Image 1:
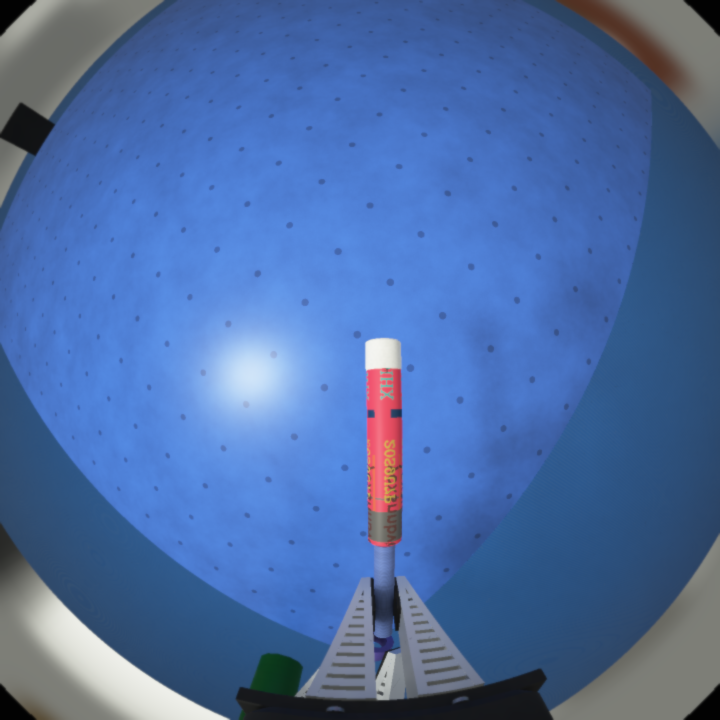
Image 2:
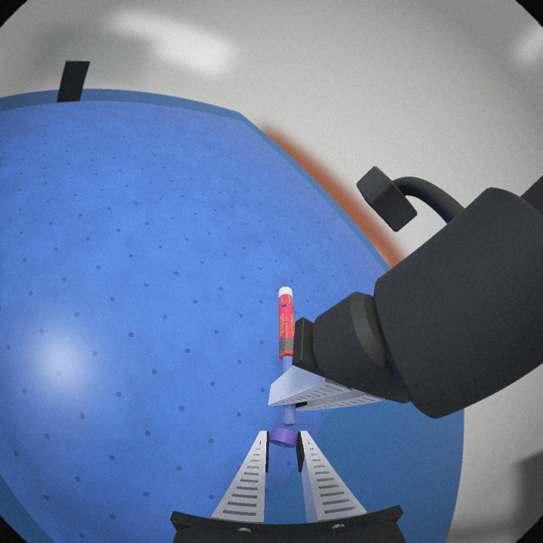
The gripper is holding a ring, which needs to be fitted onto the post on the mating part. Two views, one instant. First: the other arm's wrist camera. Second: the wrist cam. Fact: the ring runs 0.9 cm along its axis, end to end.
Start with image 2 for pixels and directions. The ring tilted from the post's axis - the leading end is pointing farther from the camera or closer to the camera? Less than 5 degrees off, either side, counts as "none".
none
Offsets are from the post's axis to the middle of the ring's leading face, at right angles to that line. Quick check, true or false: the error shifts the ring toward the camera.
True
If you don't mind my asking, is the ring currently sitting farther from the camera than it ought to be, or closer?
closer
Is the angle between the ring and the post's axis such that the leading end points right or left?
right
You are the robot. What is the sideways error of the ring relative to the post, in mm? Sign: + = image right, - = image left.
-2.7 mm
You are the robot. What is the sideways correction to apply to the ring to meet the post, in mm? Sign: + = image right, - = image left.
+2.7 mm
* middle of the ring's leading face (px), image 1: (376, 640)
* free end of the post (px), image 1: (382, 634)
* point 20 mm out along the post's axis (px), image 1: (382, 659)
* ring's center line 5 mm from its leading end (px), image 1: (374, 645)
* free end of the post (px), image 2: (289, 425)
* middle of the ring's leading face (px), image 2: (285, 431)
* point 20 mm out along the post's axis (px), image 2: (290, 453)
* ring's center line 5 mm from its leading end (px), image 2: (283, 438)
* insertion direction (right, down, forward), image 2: [0.02, -0.56, 0.83]
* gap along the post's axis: 5.0 mm
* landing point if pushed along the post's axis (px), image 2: (285, 424)
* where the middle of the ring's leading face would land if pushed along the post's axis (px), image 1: (376, 633)
